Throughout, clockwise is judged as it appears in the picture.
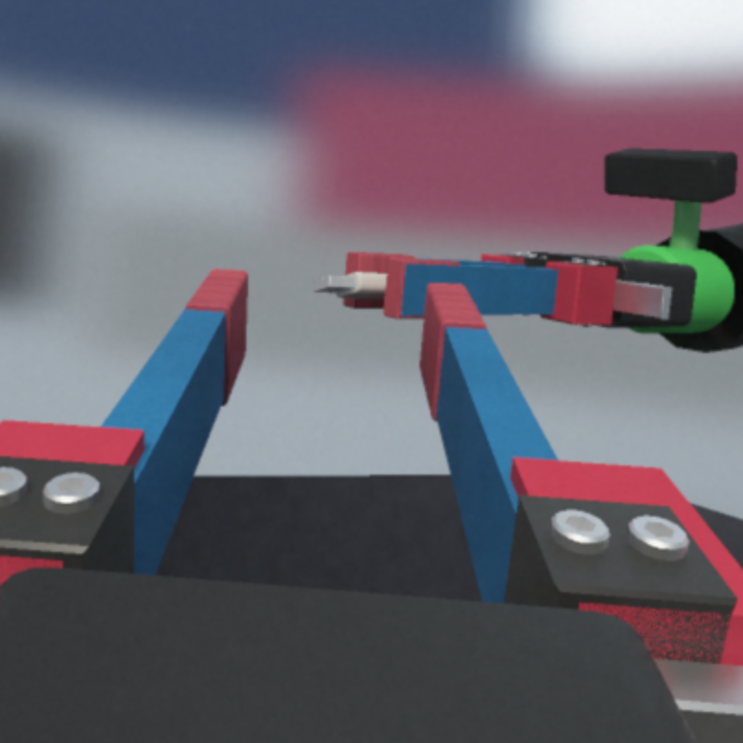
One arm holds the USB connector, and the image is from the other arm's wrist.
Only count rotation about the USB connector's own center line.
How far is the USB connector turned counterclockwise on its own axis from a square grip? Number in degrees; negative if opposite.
17
